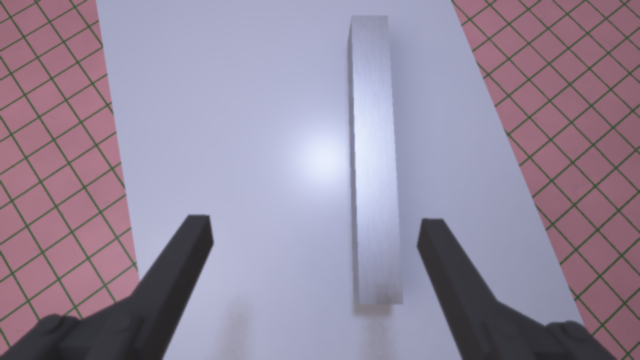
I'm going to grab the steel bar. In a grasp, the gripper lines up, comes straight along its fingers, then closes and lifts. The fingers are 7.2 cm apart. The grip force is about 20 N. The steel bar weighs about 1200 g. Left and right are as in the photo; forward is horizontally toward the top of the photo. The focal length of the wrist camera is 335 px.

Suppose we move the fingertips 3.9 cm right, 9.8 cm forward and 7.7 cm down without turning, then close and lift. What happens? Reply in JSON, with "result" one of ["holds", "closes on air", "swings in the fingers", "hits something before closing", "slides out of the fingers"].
{"result": "closes on air"}
